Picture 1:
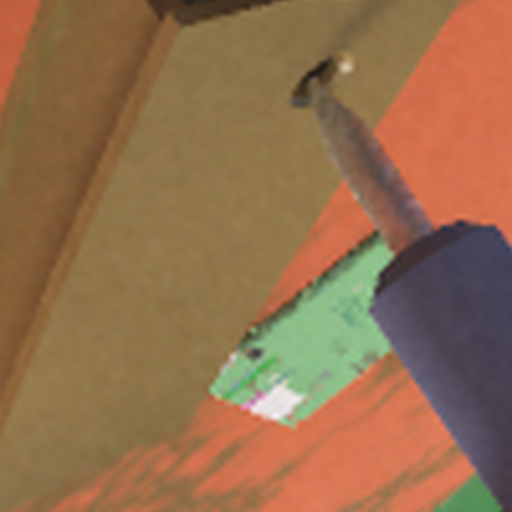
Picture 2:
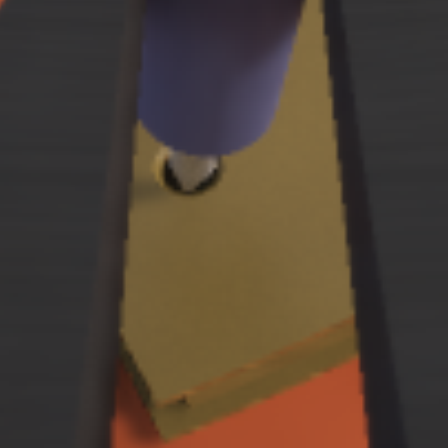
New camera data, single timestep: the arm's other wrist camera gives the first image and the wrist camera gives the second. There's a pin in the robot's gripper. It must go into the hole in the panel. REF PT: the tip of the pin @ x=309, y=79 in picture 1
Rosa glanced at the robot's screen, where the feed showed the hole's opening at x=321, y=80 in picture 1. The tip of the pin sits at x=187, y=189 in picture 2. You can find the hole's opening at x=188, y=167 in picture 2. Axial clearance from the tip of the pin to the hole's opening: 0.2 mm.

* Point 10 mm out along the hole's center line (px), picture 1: x=392, y=167
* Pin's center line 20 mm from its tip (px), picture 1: x=437, y=276
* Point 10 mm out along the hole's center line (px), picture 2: x=185, y=119
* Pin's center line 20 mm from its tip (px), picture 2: x=205, y=91
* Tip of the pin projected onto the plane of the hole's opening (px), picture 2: x=187, y=190
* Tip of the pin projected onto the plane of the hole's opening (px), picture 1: x=308, y=77
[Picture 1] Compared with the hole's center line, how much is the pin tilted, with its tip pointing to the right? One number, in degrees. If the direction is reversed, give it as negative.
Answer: 6
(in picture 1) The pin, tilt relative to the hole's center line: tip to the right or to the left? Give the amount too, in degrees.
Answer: Right, 6 deg
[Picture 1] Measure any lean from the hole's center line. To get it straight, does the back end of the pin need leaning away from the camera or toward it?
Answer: Toward the camera
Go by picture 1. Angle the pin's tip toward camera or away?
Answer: away
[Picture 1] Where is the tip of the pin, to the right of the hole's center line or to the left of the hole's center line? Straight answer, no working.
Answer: Left
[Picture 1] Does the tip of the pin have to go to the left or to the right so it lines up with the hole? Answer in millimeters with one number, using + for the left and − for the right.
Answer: -0.7
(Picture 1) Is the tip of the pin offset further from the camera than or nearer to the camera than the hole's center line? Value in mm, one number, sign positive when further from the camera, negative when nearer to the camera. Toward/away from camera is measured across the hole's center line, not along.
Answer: -2.5
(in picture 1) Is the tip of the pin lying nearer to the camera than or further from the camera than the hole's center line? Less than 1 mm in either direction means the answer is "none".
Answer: Nearer
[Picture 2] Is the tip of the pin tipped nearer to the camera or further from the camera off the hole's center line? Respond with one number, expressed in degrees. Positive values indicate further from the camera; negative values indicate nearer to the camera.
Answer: 1
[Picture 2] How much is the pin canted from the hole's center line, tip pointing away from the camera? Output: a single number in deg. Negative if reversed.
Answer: 1
